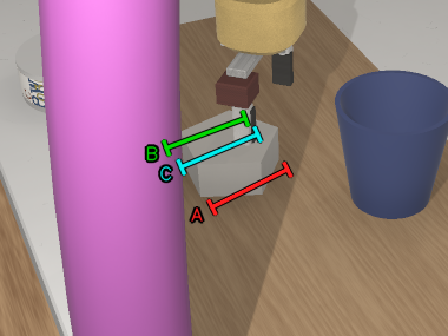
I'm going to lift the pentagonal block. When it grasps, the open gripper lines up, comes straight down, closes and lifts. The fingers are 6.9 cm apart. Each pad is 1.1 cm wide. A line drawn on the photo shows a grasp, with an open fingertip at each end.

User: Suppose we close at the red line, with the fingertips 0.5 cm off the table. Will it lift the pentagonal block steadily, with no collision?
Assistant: No.
